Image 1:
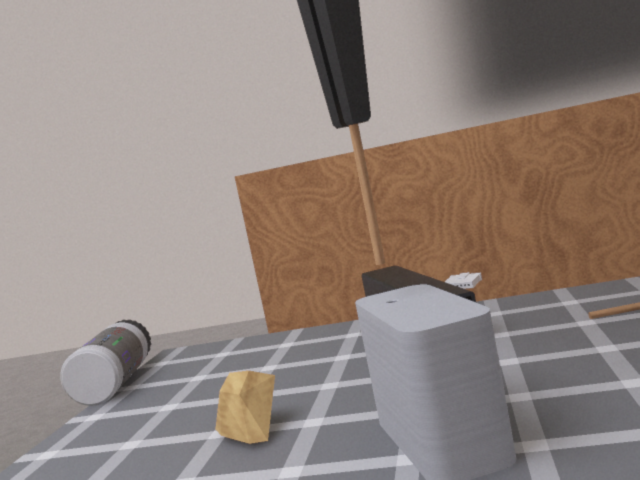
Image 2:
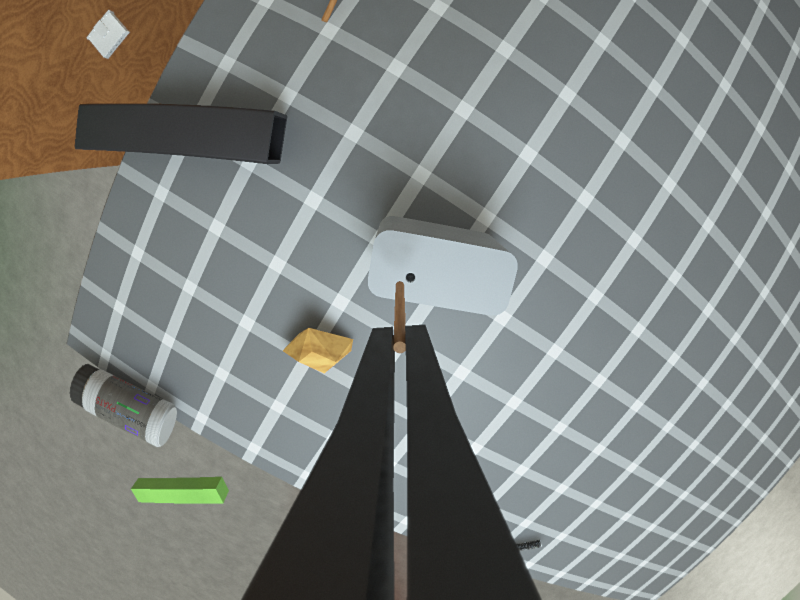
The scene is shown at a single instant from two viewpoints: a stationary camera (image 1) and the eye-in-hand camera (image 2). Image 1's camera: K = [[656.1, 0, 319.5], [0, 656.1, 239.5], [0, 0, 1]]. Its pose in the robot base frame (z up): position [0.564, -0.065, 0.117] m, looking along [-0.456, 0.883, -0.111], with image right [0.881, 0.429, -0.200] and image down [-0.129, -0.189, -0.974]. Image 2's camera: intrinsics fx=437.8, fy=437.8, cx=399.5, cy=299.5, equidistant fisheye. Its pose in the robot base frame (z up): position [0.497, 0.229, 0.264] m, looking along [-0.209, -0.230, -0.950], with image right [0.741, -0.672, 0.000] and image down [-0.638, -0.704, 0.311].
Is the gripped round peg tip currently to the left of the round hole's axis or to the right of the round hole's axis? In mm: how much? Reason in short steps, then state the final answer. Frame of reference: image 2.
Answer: Tip at (399, 285), round hole at (410, 277)
Gap along the axis ≈ 15.6 mm
Pushed straight in, it lands at (399, 276)
Its miss has a component of 10.5 px to the left
Scale that way ≈ 2.03 px/mm
Offset = 10.5 / 2.03 = 5.2 mm
So: 5.2 mm left
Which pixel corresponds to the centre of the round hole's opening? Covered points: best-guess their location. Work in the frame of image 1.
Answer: (392, 301)
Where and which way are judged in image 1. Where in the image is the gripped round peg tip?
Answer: (380, 263)
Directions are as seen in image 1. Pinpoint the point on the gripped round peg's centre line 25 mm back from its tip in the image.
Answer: (369, 205)
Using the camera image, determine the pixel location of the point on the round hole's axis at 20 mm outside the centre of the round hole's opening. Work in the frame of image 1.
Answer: (383, 254)
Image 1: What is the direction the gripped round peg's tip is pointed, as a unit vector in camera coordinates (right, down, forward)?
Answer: [0.20, 0.97, 0.11]
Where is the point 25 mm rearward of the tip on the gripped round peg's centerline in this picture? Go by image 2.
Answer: (399, 302)
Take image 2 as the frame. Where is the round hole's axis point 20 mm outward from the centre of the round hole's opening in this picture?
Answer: (411, 289)
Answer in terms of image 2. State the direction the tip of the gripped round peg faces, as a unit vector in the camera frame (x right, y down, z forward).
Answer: [0.00, -0.31, 0.95]
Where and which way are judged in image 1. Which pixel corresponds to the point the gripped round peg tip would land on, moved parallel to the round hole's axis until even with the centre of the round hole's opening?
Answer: (387, 299)
